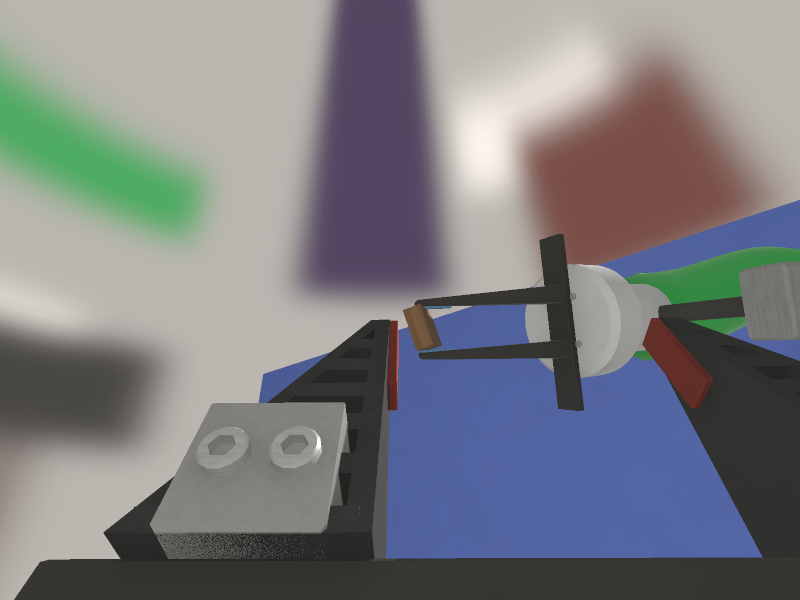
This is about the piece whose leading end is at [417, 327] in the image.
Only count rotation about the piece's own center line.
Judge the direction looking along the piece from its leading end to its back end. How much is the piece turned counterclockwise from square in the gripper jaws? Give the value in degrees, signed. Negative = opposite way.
15
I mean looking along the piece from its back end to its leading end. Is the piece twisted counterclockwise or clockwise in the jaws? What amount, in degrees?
15° clockwise
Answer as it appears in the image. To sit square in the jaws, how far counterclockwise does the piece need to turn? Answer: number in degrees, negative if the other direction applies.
-15
